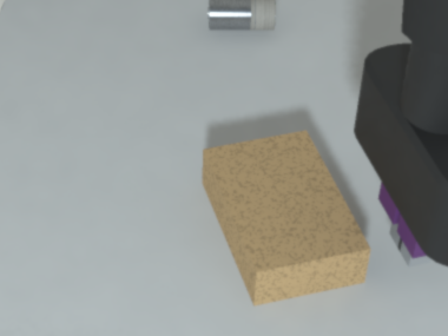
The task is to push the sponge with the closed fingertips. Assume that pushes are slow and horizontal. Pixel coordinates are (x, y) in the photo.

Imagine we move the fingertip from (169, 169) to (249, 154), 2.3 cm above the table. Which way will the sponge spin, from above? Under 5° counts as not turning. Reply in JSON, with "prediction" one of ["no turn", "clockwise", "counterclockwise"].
{"prediction": "clockwise"}

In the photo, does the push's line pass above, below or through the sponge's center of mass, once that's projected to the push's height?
Above it

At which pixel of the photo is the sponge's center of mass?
(281, 213)

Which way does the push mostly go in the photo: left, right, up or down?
right
